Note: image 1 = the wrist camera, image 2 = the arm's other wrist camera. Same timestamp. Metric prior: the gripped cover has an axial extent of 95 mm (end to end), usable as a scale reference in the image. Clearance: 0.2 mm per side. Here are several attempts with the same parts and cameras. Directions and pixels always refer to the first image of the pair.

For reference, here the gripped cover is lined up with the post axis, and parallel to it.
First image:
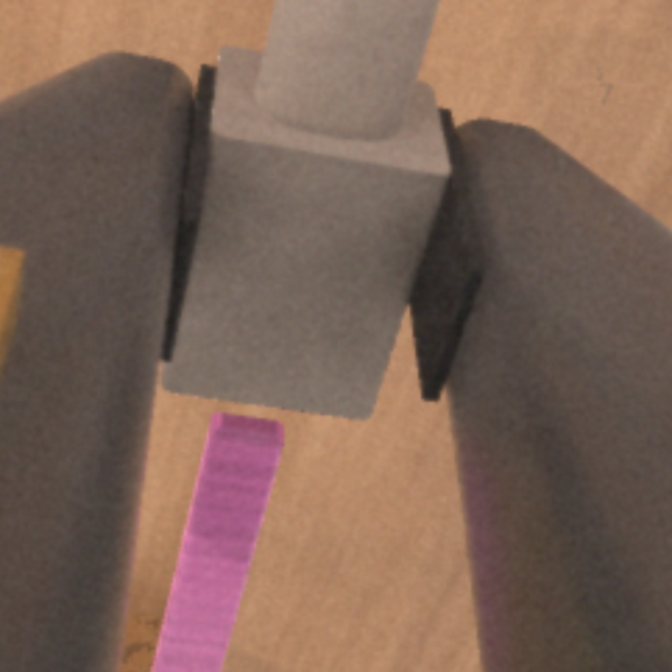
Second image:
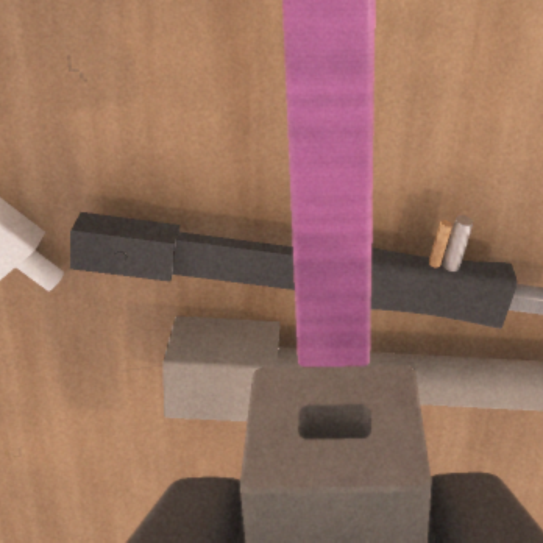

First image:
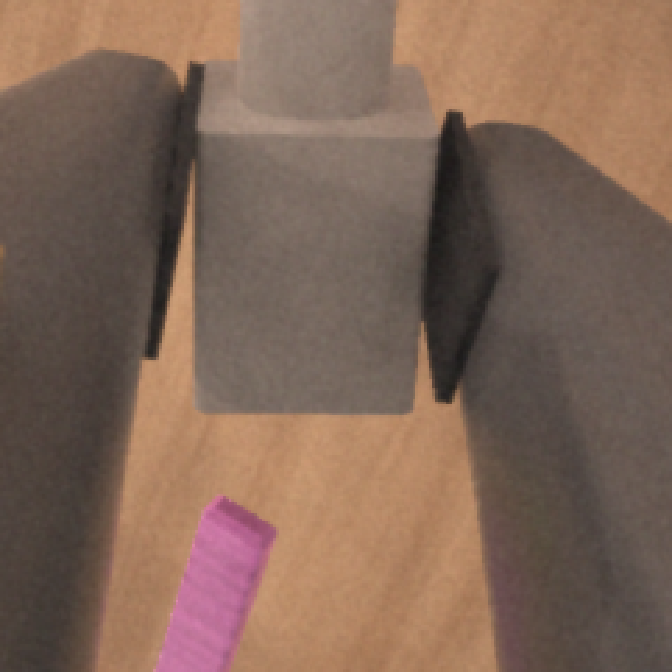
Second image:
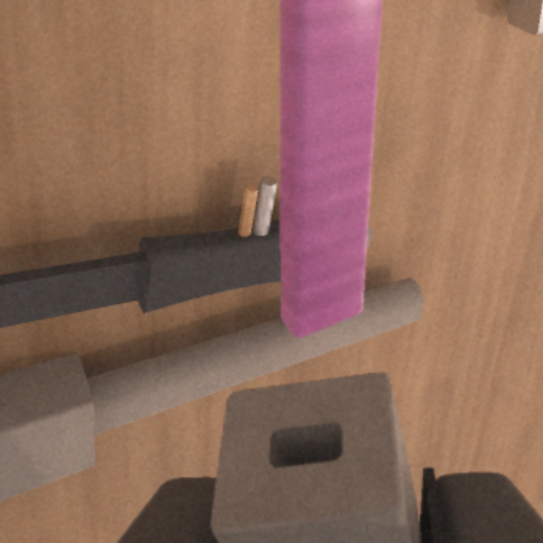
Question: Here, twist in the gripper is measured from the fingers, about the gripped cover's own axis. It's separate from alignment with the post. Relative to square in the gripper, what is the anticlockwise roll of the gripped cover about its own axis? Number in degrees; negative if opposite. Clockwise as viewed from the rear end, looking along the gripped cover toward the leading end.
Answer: 0
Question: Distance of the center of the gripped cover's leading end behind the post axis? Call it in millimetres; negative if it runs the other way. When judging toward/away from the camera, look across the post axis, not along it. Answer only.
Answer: 1.3

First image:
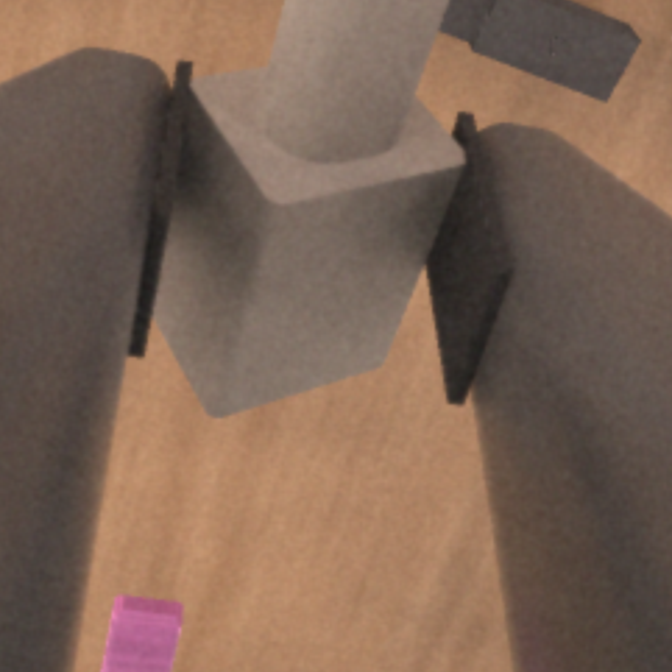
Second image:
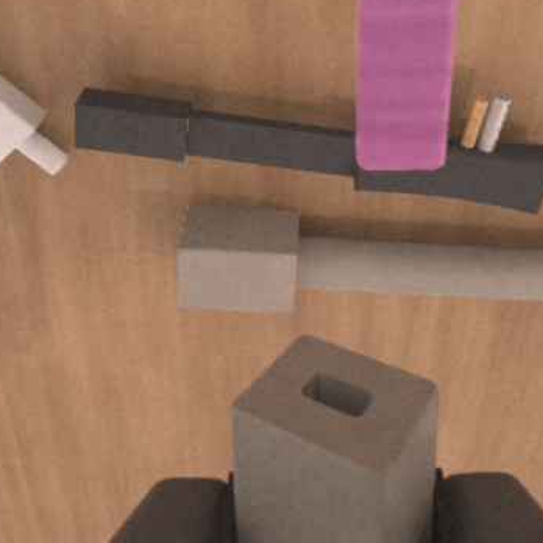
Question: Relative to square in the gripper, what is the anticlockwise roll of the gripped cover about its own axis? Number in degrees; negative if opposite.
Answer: 30
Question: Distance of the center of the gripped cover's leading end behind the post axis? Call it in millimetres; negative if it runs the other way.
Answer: 2.8

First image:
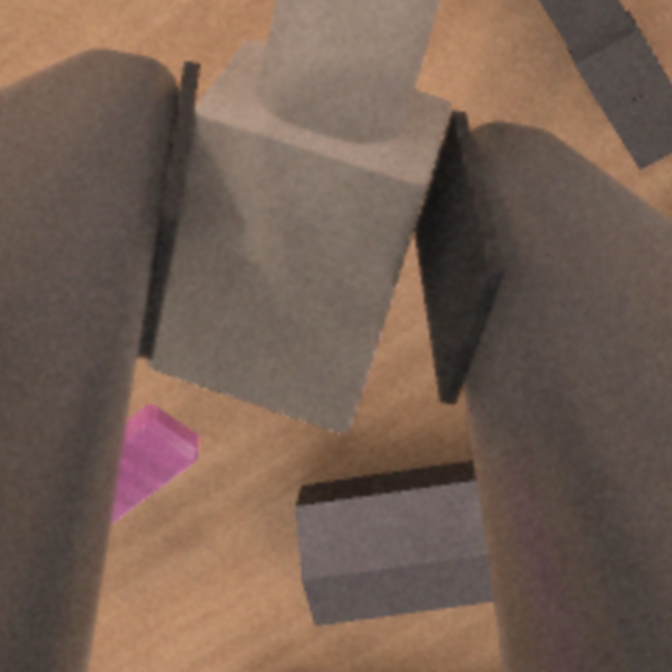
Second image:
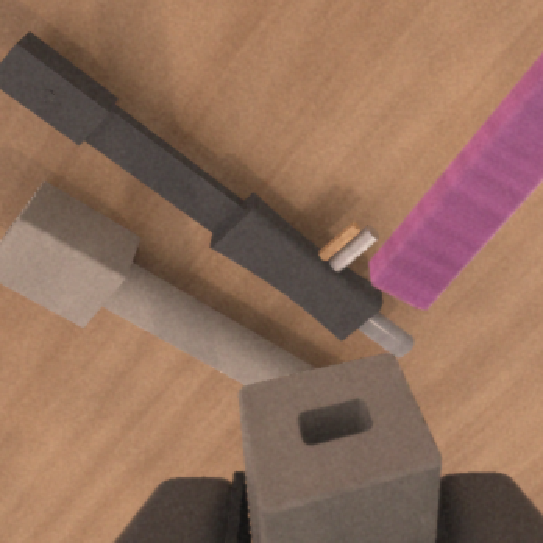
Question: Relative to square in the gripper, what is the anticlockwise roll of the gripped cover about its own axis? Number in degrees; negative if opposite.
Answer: -15
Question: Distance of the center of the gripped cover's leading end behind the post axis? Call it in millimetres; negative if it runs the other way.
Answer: -3.7
